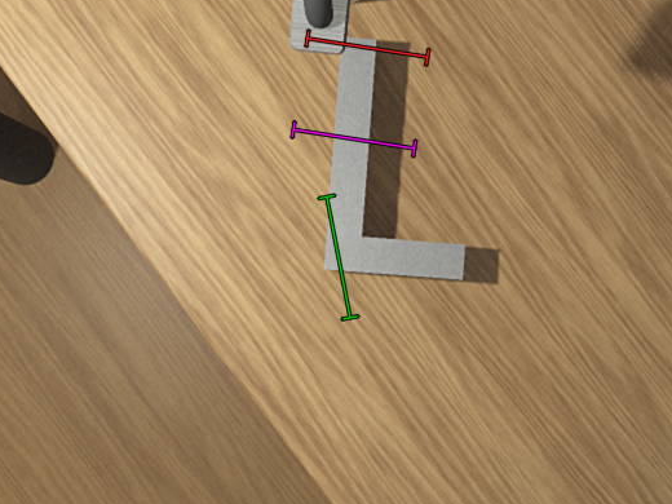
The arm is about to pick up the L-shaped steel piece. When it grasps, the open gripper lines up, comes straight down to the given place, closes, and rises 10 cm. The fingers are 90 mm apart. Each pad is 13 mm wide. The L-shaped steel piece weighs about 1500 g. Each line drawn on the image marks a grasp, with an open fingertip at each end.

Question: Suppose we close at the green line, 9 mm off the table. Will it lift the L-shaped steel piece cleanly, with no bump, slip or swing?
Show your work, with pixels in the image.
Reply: Open fingertips: [326, 196] and [350, 317]
Way in: a finger hits the L-shaped steel piece at [329, 193].
Answer: No.
